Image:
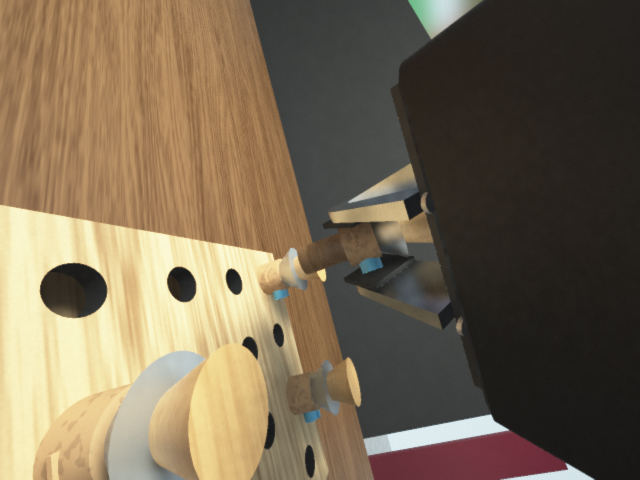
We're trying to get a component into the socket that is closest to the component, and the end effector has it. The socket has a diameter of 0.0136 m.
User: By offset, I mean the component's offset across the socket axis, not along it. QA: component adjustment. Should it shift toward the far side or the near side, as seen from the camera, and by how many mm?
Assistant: Far side, 5.2 mm
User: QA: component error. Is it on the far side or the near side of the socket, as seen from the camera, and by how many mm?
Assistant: Near side, 5.2 mm
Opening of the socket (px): (234, 281)
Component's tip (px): (303, 261)
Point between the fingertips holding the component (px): (354, 241)
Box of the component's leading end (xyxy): [297, 249, 308, 274]
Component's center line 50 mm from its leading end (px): (413, 220)
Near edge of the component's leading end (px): (299, 262)
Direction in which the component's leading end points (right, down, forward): [-0.92, 0.35, 0.17]
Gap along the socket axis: 37.9 mm
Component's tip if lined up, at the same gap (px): (305, 257)
